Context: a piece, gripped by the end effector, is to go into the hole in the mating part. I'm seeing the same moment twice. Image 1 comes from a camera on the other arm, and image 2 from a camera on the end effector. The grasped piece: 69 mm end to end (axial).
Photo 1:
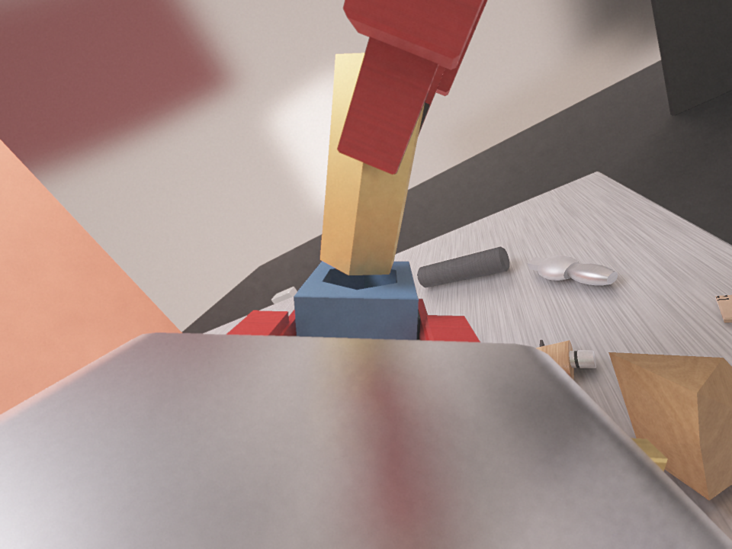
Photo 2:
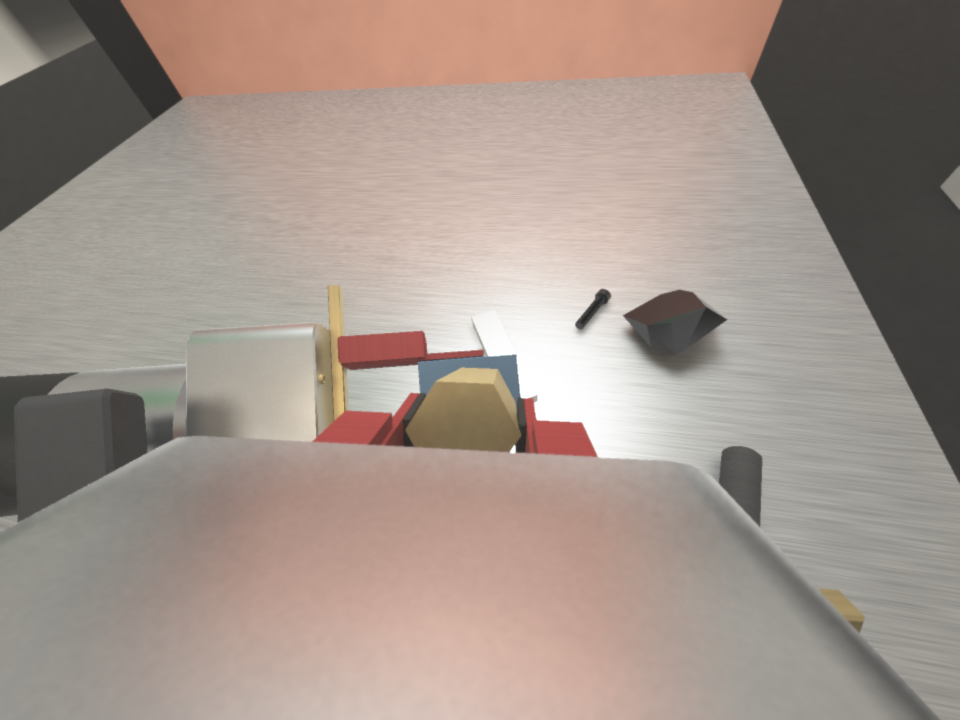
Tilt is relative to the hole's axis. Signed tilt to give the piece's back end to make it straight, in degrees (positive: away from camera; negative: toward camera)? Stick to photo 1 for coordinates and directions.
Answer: +8°

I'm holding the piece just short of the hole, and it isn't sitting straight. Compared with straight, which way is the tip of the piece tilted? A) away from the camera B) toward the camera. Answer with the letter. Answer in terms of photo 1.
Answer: A

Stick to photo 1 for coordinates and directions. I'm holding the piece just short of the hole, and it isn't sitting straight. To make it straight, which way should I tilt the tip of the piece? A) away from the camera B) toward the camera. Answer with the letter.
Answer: B

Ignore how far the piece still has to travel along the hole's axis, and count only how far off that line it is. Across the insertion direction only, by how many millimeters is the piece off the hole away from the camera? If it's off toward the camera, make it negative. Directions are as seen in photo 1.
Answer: +3.4 mm

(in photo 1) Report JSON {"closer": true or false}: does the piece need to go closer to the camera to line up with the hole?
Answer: {"closer": true}

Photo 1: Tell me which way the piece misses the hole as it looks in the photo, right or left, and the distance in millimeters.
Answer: Left, 0.9 millimeters

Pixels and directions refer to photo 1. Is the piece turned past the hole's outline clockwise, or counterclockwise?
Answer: clockwise

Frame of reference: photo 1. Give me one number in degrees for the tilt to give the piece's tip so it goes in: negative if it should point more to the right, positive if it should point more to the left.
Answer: -8°
